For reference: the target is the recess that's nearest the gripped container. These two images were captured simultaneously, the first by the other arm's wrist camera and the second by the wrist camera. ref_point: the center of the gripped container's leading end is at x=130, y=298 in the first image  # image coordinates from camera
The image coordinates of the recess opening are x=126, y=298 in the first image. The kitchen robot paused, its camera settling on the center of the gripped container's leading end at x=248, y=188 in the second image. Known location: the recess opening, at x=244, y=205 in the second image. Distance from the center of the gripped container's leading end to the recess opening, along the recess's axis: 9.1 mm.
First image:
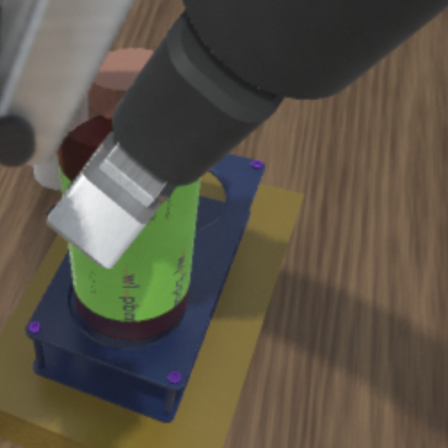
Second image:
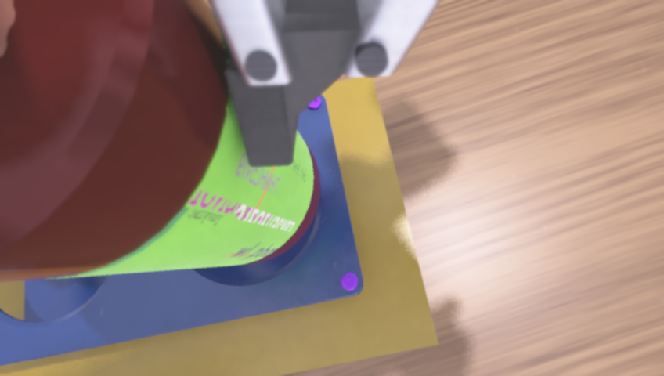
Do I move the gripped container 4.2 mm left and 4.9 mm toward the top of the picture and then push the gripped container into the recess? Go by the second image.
Not yet. That move goes the wrong way. Swing the gripped container's rear end 3° right and 6° toward the top of the picture, pivoting on its leading end. Move the gripped container 4.2 mm left and 4.9 mm toward the bottom of the picture. Then guide it straight in.
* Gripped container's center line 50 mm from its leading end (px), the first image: x=130, y=229
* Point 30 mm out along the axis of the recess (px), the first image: x=128, y=265
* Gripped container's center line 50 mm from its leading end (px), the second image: x=188, y=160
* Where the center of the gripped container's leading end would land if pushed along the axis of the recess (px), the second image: x=254, y=194
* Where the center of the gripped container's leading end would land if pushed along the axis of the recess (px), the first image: x=130, y=307

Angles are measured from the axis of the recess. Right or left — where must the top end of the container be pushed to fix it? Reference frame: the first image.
It must be pushed to the right.

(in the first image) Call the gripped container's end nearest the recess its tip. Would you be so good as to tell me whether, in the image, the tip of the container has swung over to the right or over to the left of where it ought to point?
It has swung 3° over to the right.
